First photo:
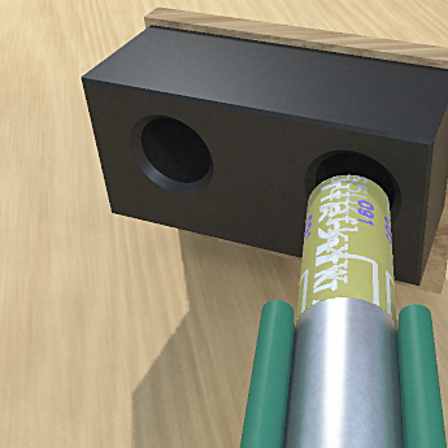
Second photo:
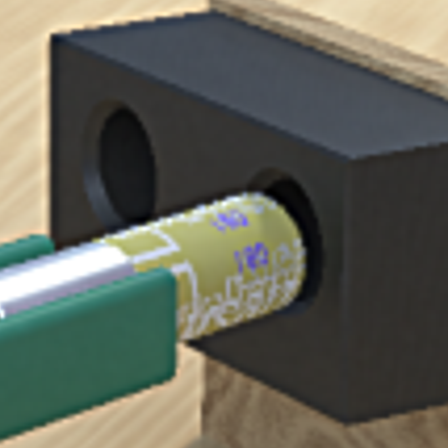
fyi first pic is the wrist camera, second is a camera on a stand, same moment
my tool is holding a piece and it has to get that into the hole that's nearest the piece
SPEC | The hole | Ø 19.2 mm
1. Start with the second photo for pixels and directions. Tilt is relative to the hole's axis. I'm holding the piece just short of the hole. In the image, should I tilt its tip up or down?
Down
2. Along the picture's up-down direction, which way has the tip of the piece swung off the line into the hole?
Upward
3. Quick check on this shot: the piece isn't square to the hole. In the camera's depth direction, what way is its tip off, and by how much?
Away from the camera, 16°
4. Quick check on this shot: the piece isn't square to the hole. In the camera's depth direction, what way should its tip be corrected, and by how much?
Toward the camera, 16°
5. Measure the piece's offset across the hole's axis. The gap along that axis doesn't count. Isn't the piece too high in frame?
No
